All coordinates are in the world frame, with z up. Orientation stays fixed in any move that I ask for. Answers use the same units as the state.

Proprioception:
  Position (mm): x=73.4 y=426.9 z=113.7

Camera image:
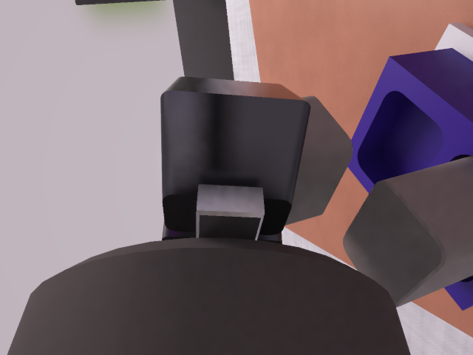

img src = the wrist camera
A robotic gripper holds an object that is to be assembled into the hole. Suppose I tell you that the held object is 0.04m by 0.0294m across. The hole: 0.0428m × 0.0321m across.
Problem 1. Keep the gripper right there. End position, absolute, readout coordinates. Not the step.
x=73.4 y=426.9 z=113.7
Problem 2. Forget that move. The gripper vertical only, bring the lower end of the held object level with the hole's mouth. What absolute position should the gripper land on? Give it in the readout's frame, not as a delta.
x=73.4 y=426.9 z=74.4
